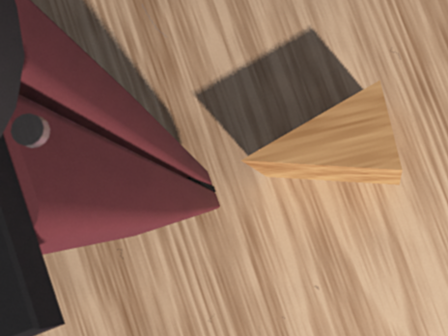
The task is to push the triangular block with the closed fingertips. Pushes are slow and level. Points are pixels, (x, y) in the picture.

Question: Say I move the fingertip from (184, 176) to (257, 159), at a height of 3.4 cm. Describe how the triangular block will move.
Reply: It slides along with almost no turn.
